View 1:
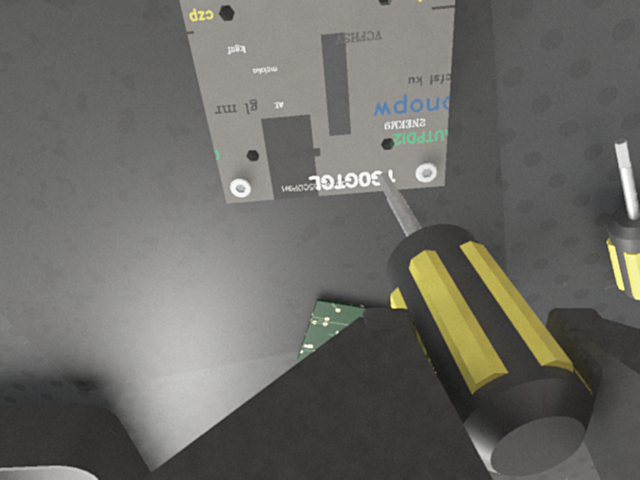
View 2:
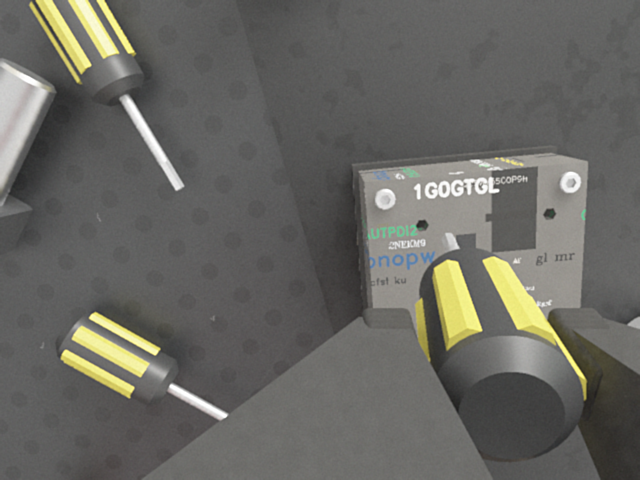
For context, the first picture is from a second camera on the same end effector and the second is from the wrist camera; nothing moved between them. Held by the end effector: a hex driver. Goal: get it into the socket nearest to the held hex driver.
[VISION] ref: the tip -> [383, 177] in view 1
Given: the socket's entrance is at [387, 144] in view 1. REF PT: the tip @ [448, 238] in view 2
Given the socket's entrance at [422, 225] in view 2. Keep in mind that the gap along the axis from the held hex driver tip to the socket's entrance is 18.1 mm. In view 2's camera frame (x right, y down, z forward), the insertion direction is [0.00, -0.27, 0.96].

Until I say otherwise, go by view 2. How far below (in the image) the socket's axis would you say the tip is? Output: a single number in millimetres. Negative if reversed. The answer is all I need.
-1

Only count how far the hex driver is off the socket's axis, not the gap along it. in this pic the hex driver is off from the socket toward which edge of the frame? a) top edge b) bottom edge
a

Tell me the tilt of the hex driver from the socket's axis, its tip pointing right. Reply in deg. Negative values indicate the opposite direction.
8
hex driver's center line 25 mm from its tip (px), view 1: [414, 231]
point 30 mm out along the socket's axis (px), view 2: [447, 256]
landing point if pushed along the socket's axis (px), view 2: [432, 222]
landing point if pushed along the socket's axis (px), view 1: [376, 147]

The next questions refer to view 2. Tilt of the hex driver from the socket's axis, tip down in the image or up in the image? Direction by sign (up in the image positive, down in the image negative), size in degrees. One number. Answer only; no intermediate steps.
1

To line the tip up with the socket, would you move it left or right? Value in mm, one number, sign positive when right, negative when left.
-3
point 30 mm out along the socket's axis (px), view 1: [402, 198]
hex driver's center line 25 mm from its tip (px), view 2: [459, 271]

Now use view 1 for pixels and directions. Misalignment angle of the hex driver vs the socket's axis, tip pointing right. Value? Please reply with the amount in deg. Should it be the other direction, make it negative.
-8

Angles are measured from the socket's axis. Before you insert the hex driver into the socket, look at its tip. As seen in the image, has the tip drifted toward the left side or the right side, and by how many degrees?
The left side, 8 degrees
